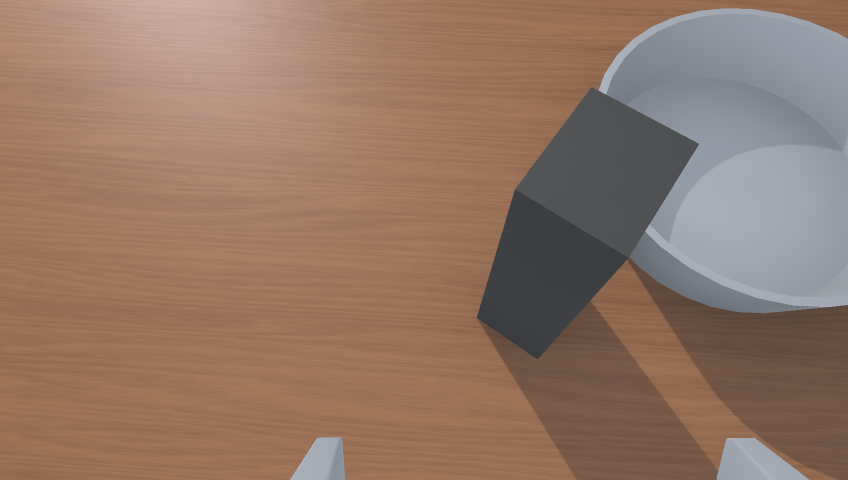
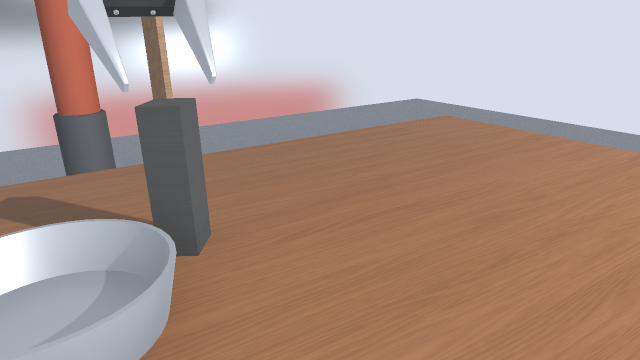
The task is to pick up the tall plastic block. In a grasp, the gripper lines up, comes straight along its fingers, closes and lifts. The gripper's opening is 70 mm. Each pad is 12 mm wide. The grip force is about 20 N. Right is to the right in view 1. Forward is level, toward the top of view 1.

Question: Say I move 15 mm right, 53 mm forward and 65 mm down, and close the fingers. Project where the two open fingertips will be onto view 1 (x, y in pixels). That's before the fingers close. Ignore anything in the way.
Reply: (426, 295) and (637, 295)

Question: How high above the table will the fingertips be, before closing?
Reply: 53 mm

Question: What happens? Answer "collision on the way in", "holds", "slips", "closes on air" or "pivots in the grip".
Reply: slips
